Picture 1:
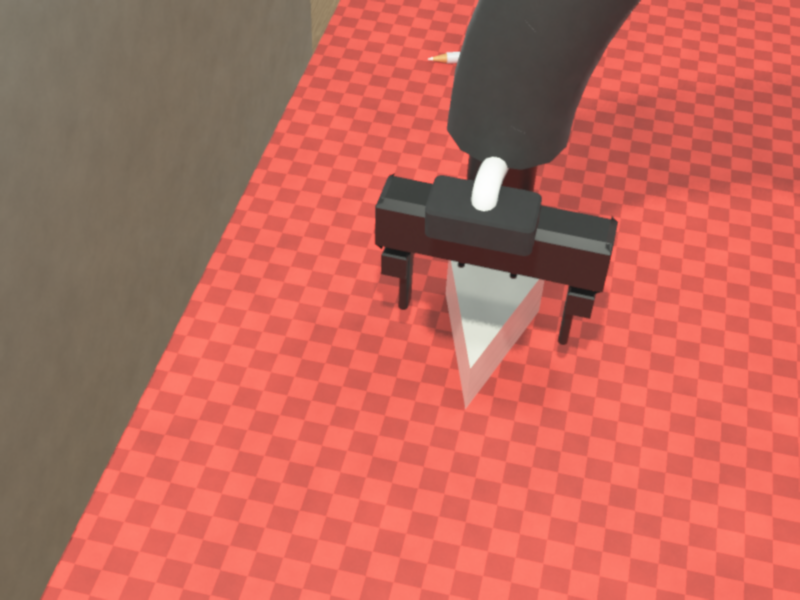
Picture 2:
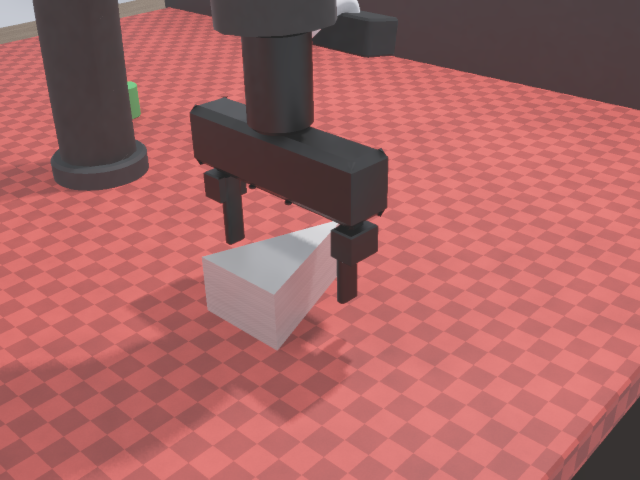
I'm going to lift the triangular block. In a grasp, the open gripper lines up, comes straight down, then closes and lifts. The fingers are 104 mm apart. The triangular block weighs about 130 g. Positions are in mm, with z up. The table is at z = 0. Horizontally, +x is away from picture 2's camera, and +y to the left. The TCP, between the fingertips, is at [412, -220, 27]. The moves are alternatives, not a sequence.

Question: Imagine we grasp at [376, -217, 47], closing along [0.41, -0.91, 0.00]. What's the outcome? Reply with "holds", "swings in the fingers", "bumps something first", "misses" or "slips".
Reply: misses

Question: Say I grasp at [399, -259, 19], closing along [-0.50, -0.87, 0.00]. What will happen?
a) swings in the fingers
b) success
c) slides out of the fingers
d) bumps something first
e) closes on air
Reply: d

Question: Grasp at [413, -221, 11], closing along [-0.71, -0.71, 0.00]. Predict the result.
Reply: It's held firmly, and lifts cleanly.
